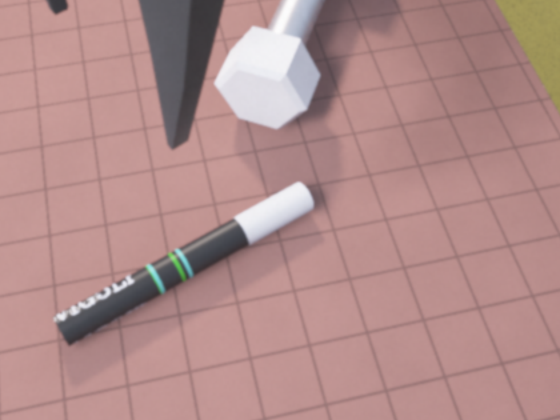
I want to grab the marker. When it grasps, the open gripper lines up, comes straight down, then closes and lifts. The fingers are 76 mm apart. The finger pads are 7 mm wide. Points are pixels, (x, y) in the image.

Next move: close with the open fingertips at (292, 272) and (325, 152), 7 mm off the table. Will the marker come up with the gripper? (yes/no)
no
